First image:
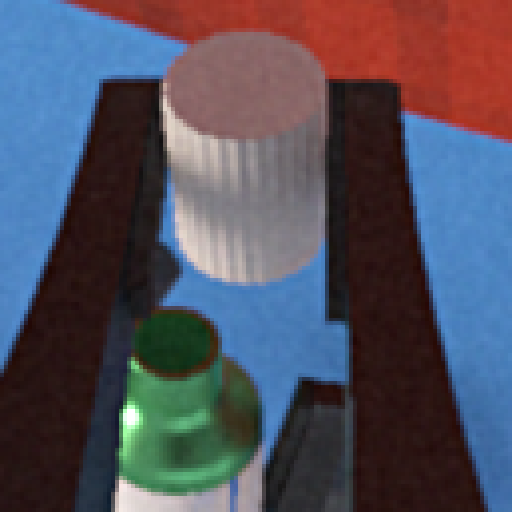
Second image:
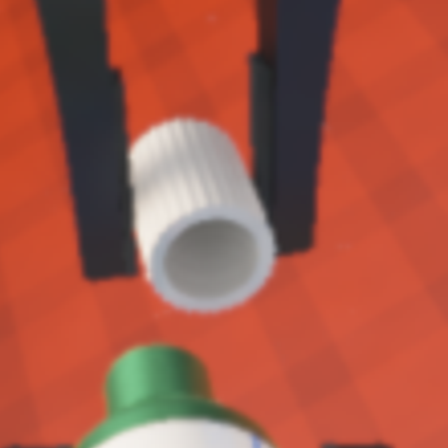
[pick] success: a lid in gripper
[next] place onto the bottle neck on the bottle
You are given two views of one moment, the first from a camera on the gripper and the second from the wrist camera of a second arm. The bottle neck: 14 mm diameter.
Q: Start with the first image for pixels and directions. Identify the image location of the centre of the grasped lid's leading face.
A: (251, 227)
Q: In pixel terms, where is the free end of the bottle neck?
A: (173, 341)
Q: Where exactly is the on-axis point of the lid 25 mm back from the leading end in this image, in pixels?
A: (244, 88)
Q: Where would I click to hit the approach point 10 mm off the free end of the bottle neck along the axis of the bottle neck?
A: (171, 300)
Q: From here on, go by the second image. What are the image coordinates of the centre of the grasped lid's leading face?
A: (211, 259)
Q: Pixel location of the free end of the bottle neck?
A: (157, 384)
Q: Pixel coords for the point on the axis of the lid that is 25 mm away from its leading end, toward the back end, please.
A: (183, 173)
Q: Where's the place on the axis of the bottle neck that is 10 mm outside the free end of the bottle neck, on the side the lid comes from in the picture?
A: (150, 338)
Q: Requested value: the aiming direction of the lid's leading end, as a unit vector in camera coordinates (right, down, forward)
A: [0.20, 0.48, -0.86]
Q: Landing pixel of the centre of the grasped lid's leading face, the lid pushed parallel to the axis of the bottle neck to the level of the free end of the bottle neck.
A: (238, 375)
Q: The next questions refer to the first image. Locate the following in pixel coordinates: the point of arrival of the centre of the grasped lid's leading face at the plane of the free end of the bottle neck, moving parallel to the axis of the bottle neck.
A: (248, 346)
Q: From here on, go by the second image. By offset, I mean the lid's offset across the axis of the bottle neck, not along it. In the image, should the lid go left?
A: Yes
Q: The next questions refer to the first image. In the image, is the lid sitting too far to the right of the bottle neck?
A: Yes
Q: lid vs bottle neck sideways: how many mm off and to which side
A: 11 mm, right
